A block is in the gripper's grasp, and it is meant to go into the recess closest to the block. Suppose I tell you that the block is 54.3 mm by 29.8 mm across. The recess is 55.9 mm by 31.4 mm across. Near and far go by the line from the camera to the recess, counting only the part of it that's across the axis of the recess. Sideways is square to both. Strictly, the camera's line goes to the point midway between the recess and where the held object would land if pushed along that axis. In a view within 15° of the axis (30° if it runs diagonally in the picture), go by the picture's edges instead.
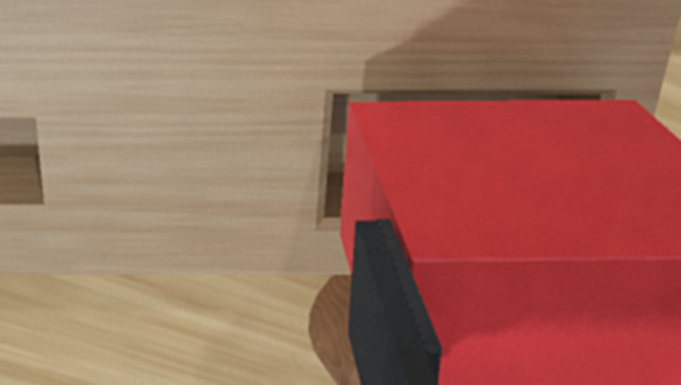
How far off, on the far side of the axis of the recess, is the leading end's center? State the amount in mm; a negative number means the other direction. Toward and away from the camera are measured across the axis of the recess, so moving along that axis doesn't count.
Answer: -6.2
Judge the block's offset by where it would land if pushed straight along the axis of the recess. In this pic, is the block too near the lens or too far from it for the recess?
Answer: Too near
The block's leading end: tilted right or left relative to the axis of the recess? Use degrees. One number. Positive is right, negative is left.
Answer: -2
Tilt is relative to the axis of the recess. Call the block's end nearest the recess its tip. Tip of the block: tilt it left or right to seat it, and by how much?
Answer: Right by 2°
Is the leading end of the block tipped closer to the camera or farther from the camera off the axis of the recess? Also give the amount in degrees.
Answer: farther, 2 deg
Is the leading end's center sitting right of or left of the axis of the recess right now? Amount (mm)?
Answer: right, 3.4 mm
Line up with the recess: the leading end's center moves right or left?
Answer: left
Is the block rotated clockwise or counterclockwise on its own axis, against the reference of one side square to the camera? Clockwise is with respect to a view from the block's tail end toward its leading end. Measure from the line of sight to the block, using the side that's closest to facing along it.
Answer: clockwise
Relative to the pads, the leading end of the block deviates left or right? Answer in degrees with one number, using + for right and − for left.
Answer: -1
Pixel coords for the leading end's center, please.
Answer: [482, 168]
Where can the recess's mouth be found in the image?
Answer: [460, 163]
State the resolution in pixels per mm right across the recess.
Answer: 4.8
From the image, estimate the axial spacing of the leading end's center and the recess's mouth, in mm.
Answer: 13.0 mm
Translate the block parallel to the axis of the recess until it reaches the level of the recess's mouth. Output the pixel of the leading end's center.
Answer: [463, 134]
